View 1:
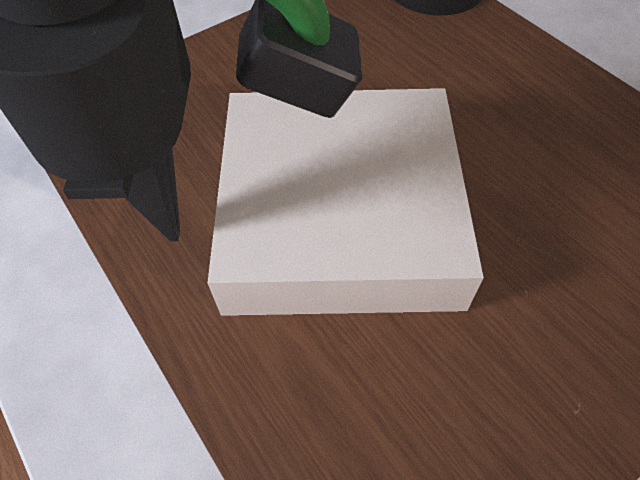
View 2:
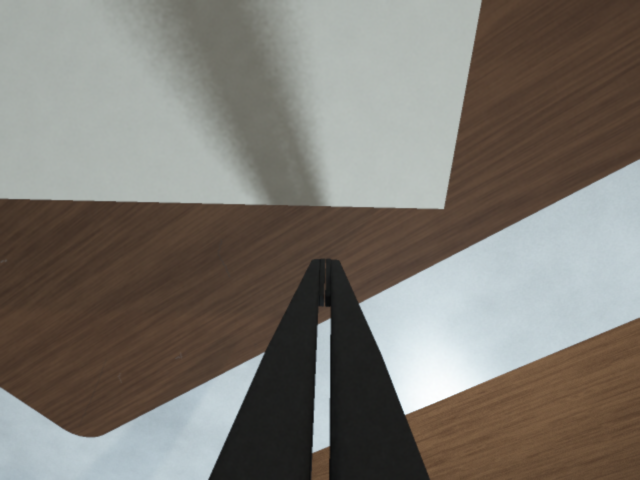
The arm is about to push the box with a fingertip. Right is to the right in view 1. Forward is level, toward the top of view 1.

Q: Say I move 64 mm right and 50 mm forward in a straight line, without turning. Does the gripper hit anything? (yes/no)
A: yes
